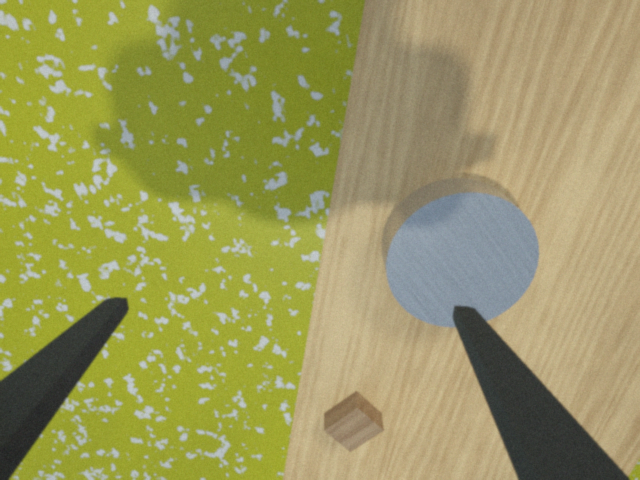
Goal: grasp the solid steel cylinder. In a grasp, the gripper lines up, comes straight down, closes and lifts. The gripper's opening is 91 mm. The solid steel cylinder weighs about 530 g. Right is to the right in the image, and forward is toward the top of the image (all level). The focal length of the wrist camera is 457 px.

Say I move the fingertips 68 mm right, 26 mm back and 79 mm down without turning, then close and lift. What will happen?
It's held firmly, and lifts cleanly.

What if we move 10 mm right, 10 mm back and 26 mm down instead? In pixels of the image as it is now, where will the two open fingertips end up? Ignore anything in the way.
[194, 288] and [461, 294]

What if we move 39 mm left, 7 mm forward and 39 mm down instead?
[61, 227] and [317, 232]
